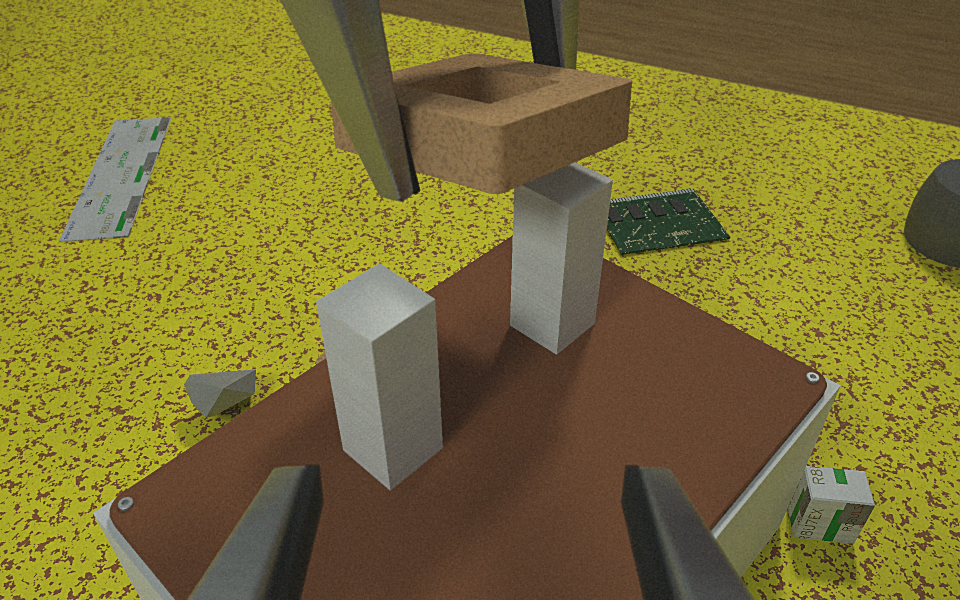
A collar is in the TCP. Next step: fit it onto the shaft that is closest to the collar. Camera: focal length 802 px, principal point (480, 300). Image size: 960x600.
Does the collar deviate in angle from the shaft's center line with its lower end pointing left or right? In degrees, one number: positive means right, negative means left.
1

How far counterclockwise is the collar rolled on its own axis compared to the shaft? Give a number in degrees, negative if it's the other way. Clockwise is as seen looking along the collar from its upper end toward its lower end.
3

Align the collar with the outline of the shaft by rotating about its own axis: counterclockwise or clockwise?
clockwise

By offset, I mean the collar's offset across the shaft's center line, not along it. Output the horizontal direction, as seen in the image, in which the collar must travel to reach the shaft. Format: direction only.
right

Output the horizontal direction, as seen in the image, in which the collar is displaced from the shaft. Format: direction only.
left

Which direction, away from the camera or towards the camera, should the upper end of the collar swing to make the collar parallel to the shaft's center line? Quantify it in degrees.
13° towards

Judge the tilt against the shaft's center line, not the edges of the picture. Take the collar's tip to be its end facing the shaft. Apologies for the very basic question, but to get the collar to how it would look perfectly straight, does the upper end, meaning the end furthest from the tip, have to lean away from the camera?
No

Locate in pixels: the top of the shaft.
(563, 180)

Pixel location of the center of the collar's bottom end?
(482, 142)

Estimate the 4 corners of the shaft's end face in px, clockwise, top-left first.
(514, 181), (558, 154), (612, 179), (569, 209)

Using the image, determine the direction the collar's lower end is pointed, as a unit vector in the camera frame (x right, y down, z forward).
[0.01, 0.88, 0.47]

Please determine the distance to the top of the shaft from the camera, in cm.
25.2 cm

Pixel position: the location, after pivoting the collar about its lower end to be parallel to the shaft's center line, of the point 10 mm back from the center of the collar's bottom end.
(482, 112)

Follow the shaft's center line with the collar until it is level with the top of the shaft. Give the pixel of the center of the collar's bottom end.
(482, 180)
